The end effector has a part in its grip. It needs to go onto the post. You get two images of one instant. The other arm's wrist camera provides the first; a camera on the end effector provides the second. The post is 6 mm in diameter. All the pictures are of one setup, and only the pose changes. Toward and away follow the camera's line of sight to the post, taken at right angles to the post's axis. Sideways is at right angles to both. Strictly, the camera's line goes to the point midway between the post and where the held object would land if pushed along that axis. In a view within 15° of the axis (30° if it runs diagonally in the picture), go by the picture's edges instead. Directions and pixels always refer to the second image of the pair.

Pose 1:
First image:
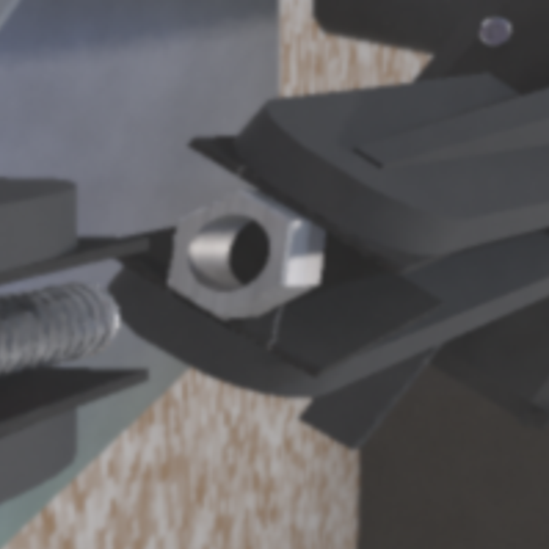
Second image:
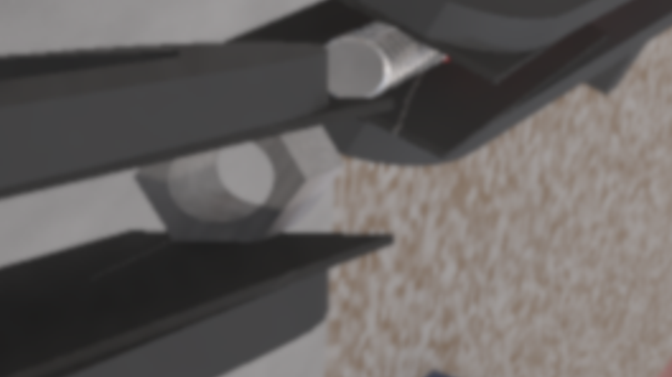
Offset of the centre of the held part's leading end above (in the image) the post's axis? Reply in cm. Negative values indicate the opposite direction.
-0.4
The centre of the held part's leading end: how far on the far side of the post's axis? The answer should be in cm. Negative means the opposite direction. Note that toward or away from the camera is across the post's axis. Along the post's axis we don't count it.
0.2
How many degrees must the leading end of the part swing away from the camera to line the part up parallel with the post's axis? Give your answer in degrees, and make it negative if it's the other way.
-5
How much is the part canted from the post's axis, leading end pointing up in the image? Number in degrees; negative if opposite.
-7
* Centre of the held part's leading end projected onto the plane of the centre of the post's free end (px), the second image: x=355, y=115

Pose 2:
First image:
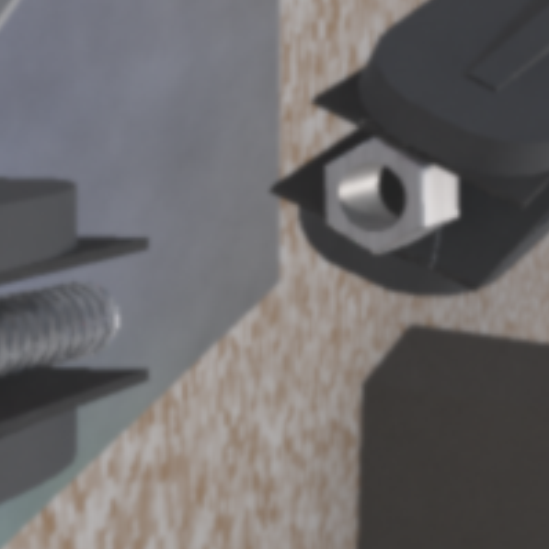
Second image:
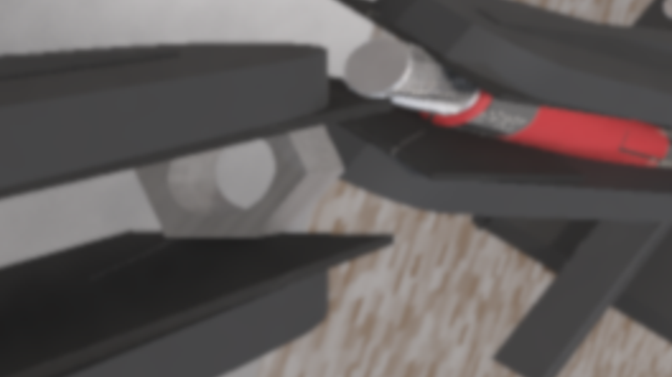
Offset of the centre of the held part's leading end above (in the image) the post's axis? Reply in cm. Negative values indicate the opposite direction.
-1.0
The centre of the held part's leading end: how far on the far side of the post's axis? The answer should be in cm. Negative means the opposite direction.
-0.6
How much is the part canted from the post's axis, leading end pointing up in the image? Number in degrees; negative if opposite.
8
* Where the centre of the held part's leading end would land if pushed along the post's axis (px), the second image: x=396, y=183

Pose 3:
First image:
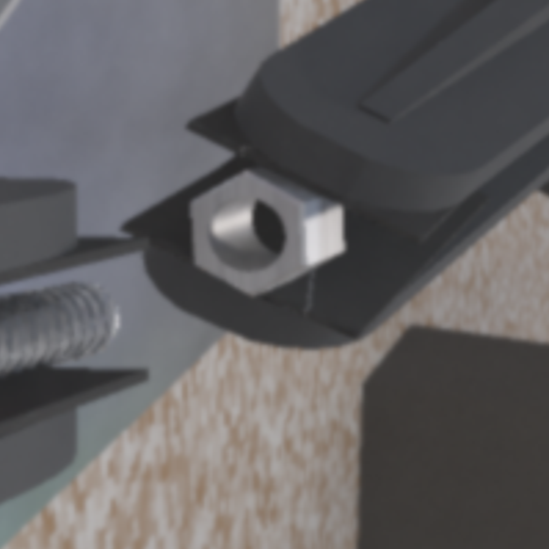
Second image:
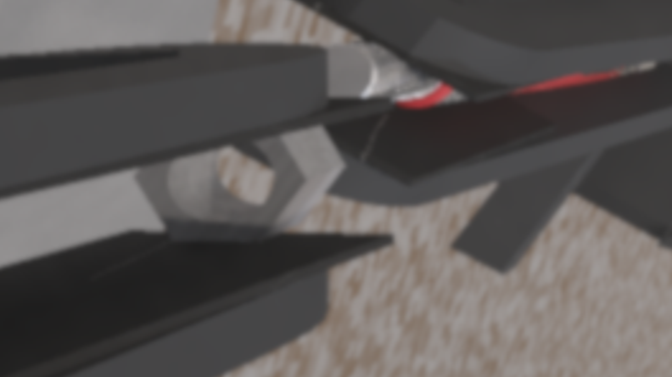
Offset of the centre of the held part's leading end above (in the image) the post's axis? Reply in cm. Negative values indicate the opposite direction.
-0.7
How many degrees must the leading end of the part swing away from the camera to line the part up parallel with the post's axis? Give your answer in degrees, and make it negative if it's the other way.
6
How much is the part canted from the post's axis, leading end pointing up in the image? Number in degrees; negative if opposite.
6
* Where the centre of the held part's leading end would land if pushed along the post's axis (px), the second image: x=338, y=148

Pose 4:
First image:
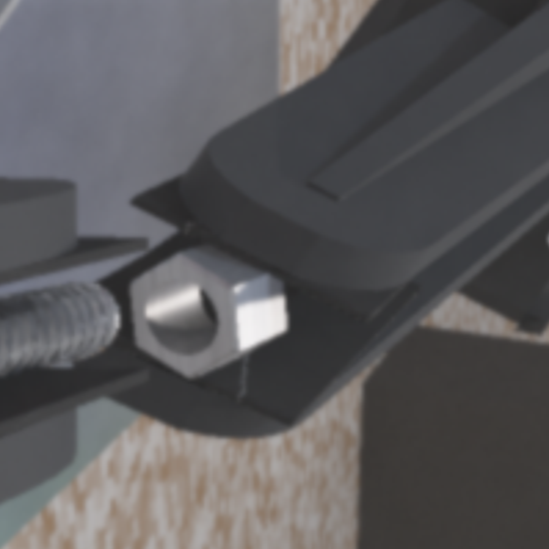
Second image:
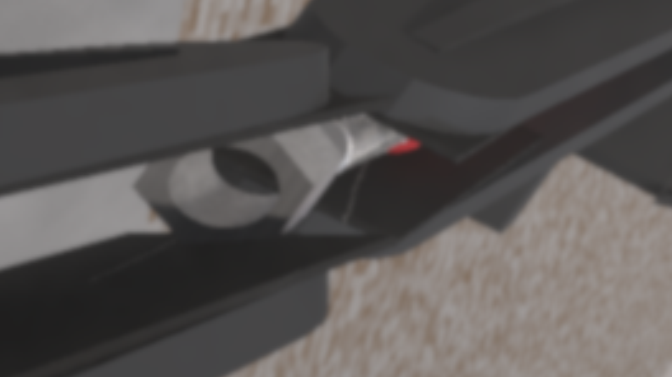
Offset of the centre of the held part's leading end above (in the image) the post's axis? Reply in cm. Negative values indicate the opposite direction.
0.1
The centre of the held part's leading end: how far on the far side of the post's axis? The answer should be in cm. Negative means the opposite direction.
-0.1
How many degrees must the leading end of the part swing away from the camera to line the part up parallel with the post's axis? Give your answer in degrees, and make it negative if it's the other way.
5
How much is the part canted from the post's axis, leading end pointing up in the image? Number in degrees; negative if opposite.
11
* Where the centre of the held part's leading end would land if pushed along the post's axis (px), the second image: x=325, y=133
